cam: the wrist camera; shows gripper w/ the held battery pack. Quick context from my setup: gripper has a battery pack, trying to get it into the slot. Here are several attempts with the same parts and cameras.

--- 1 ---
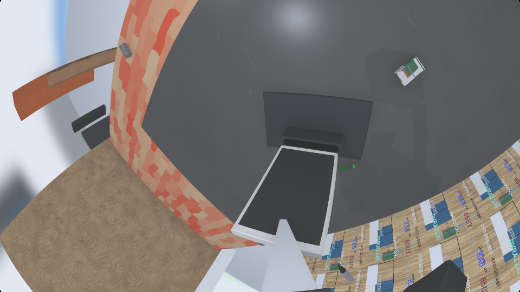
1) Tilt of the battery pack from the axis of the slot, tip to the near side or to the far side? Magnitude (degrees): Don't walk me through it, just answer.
0.0°

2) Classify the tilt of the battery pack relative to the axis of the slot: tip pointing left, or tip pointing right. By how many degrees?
0.0°

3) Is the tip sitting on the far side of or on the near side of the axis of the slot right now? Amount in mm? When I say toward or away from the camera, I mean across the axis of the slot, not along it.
0.0 mm

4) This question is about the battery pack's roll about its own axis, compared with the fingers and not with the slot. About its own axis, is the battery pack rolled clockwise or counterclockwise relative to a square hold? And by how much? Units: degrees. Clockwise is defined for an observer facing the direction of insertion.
0.0°
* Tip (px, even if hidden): [308, 151]

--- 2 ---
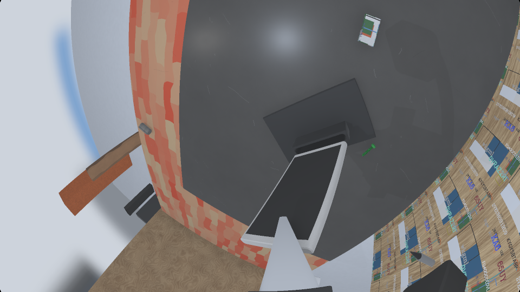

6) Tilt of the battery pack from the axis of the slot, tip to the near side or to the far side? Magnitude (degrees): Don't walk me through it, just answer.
Near side, 4.1°

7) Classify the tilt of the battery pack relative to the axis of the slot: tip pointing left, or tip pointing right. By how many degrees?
Right, 6.6°

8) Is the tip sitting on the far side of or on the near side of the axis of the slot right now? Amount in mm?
Near side, 4.9 mm

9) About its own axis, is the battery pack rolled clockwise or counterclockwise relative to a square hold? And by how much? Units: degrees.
Counterclockwise, 31.4°
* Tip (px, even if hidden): [319, 151]

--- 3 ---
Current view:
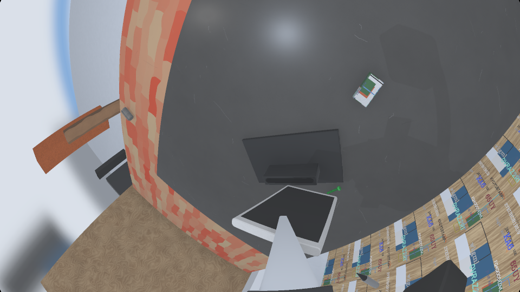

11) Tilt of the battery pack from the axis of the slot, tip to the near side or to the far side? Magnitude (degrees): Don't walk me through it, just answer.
Far side, 27.9°

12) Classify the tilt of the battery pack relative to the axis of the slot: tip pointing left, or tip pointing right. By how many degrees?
Right, 10.5°

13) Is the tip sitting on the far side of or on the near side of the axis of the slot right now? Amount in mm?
Near side, 4.2 mm

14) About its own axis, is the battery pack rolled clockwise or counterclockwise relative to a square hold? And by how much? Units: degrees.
Counterclockwise, 1.7°
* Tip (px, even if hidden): [311, 193]

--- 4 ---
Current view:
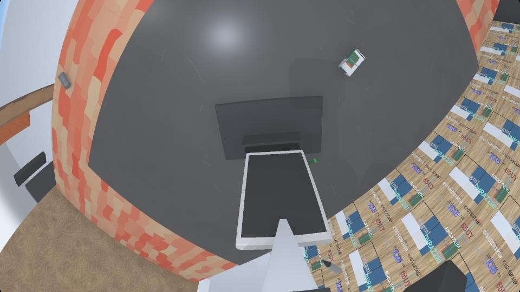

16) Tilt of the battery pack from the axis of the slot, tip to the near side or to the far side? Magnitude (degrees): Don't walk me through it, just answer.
Near side, 1.5°

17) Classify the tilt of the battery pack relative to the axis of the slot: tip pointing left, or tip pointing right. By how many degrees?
Left, 0.7°

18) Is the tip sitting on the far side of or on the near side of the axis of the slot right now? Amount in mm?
Far side, 2.1 mm

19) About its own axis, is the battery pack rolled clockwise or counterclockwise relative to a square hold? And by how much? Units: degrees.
Clockwise, 0.9°
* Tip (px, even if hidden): [274, 154]

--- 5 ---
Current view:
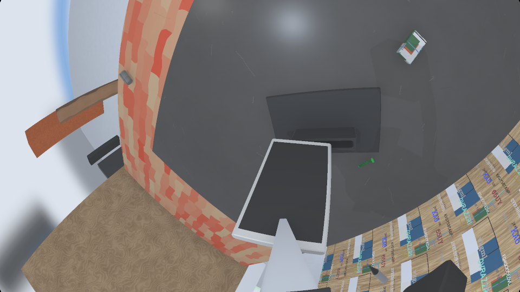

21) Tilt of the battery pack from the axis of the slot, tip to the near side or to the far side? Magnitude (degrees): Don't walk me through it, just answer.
Near side, 4.2°

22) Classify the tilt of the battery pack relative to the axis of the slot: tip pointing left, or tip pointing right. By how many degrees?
Left, 6.1°

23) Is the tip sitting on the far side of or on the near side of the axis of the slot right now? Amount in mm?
Far side, 3.0 mm

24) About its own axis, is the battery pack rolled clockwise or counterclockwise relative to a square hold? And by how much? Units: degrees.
Counterclockwise, 0.2°
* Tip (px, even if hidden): [301, 143]
